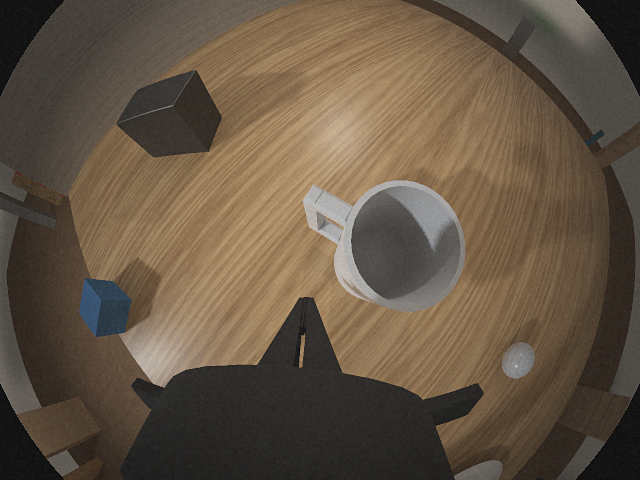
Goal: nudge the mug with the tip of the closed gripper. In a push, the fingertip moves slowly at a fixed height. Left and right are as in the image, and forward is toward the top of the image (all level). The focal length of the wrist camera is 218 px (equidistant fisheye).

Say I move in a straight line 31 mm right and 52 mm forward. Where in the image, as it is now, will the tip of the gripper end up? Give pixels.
[355, 218]

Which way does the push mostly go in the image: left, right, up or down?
up

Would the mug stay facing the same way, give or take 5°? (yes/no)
no

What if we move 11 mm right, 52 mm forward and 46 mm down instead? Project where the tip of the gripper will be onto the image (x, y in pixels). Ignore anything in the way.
[324, 234]

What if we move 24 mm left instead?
[267, 299]

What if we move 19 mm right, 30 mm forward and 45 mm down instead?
[334, 260]

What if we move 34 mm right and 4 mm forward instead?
[362, 293]

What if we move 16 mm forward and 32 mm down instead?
[309, 276]

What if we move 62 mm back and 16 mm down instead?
[308, 383]

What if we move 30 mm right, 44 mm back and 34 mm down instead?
[348, 351]

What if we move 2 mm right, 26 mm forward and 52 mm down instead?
[313, 266]
